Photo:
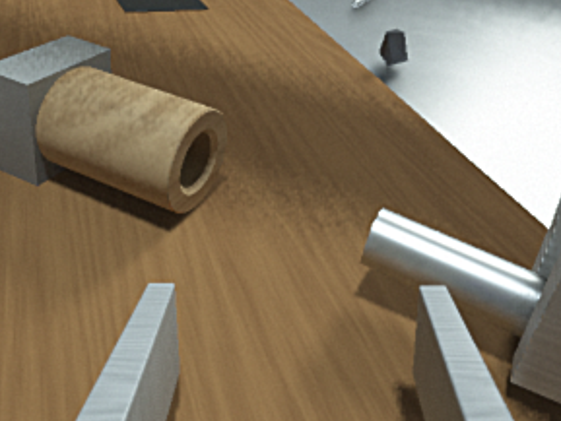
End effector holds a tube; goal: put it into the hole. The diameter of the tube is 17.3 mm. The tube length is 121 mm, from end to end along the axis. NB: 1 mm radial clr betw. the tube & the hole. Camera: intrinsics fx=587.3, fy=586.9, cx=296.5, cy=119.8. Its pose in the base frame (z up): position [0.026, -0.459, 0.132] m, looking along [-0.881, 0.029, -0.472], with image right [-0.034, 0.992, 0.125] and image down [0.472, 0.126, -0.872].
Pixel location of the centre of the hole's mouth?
[199, 161]

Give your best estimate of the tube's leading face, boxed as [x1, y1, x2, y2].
[360, 208, 384, 263]

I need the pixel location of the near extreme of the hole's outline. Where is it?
[187, 156]

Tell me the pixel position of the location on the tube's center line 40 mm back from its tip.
[509, 297]

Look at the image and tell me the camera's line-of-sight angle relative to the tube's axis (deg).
83.3°

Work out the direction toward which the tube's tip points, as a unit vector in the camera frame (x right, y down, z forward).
[-0.89, -0.35, 0.30]

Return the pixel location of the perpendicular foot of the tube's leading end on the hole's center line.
[376, 227]

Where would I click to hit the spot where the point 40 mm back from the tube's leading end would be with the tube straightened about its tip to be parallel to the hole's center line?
[512, 289]

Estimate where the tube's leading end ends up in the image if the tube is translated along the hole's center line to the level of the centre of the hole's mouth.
[193, 168]

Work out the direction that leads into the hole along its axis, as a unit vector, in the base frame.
[-0.38, -0.92, 0.00]

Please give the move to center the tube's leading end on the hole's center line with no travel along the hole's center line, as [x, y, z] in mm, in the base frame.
[-3.4, 1.4, 0.5]

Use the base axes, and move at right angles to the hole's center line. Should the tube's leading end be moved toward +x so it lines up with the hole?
no

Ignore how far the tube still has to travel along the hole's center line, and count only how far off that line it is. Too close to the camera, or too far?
Too close.

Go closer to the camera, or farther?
Farther.

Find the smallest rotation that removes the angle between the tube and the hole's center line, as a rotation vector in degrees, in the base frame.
[3, -1, 1]

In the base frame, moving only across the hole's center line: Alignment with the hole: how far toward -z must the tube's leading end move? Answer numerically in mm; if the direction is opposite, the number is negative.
-1

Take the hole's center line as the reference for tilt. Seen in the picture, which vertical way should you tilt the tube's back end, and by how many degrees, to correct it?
Up, 3.2°

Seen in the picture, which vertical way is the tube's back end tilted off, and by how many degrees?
Down, 3.2°

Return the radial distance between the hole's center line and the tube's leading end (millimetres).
4 mm
